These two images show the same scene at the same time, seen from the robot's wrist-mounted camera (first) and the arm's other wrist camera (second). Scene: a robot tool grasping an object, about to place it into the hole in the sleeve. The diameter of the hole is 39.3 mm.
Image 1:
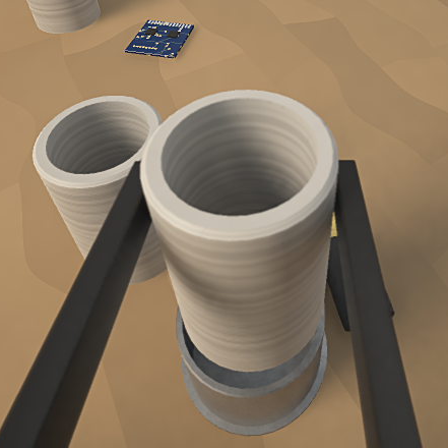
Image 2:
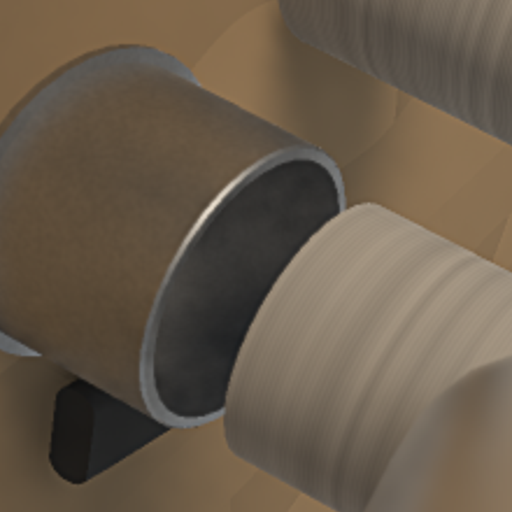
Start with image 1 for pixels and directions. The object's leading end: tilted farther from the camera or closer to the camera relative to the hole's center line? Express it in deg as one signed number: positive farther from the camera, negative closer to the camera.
-1
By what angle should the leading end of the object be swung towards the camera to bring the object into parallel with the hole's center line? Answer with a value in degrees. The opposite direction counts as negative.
-1
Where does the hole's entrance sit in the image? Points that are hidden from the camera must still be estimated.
(250, 311)
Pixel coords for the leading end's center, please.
(253, 293)
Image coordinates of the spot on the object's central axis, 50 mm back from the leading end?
(242, 175)
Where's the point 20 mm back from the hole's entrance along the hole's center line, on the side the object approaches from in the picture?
(247, 277)
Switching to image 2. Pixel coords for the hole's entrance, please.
(254, 291)
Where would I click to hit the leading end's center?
(315, 332)
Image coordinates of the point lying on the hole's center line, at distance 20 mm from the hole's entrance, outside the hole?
(378, 357)
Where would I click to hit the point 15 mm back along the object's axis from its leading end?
(410, 383)
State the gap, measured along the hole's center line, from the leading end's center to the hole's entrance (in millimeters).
10.3 mm
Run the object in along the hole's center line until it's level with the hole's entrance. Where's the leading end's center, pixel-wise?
(252, 298)
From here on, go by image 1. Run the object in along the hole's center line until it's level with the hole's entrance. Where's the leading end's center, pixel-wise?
(255, 310)
